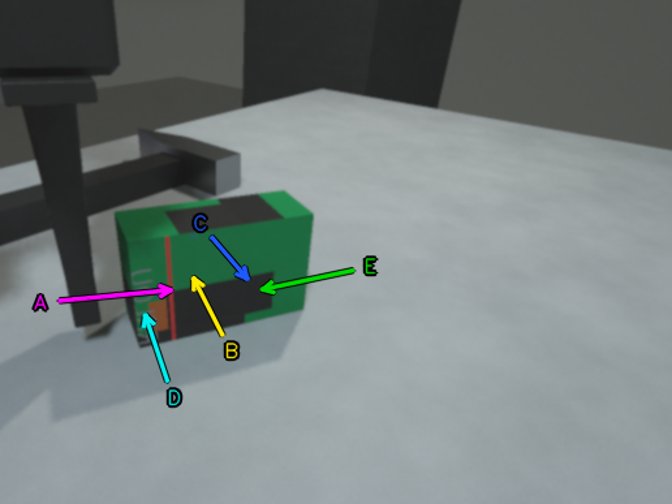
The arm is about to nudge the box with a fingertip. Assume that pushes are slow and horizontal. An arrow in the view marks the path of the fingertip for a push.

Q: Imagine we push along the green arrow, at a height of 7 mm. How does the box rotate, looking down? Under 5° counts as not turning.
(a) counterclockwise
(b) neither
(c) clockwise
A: b
